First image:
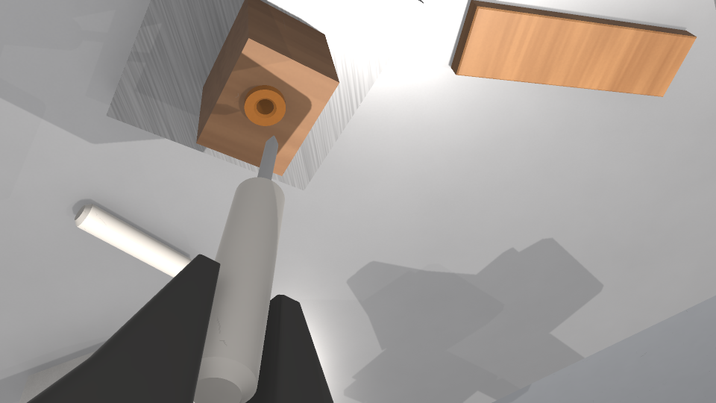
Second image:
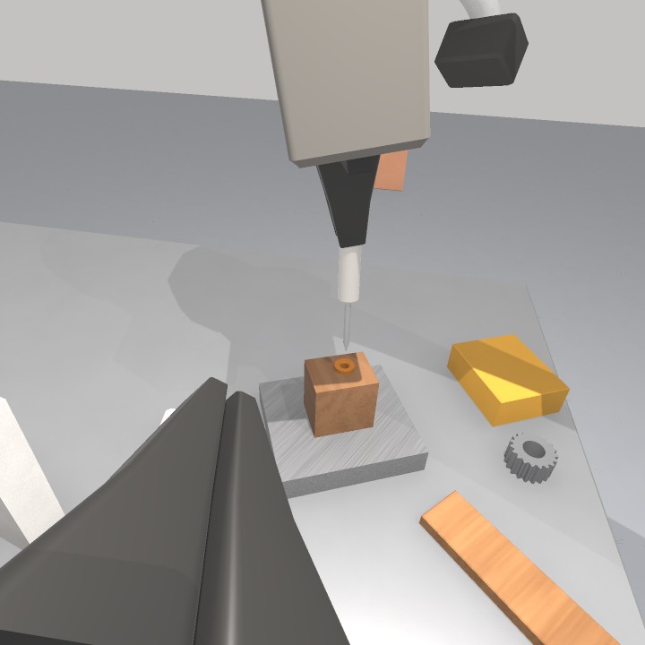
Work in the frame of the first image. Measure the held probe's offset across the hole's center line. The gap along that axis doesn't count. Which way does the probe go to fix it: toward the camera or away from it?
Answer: Toward the camera, 2 mm.

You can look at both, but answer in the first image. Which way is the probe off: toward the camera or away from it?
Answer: Away from the camera, 2 mm.

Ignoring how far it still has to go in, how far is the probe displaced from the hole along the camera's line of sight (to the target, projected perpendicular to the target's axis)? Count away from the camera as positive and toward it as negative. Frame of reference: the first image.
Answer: +2 mm

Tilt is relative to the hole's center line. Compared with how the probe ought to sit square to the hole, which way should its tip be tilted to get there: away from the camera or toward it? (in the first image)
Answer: Toward it

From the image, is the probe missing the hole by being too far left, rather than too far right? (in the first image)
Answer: No

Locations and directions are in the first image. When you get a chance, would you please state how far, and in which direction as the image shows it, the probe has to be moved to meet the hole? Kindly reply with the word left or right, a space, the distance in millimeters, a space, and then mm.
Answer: left 2 mm

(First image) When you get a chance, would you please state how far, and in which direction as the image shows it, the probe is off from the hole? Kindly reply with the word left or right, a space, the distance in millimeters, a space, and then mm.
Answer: right 2 mm

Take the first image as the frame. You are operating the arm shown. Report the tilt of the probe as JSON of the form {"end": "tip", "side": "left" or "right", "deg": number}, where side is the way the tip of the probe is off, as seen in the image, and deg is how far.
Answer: {"end": "tip", "side": "right", "deg": 7.7}

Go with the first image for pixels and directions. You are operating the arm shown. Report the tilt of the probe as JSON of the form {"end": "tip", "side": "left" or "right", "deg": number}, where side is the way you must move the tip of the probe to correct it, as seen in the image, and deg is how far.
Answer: {"end": "tip", "side": "left", "deg": 7.7}
